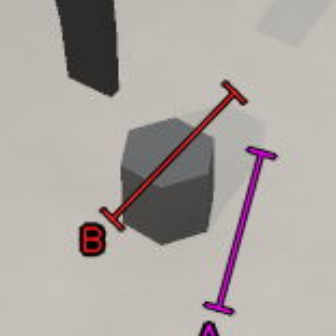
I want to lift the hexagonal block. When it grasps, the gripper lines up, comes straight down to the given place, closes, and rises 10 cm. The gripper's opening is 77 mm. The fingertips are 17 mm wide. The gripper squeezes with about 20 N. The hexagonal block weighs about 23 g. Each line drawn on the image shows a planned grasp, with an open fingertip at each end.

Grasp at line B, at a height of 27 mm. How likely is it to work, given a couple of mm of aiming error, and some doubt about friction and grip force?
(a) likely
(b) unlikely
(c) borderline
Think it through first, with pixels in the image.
Open fingertips: [112, 219] and [234, 92]
Way in: clear.
The fingers overlap it by 3 mm from their tips.
Width at the pads: 31 mm
Once gripped, the pads press on it head-on.
Weight: about 23 g
Center of mass: [168, 181], 1 mm horizontally from the middle of where it's gripped
The pads can hold that.
Answer: a
